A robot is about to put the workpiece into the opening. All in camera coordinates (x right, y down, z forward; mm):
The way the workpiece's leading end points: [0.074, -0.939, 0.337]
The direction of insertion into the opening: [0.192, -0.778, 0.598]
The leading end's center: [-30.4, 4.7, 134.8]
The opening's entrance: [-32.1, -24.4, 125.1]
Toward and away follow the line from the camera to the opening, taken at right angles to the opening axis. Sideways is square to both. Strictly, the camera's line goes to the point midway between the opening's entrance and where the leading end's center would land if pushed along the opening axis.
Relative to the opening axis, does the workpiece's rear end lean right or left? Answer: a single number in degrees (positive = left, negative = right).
-13

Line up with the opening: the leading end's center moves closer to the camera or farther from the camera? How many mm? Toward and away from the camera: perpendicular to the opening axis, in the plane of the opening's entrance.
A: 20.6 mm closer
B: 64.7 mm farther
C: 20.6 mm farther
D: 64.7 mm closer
A

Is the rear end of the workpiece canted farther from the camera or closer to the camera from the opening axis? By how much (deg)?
13° farther

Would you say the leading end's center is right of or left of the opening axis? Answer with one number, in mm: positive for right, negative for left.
15.6
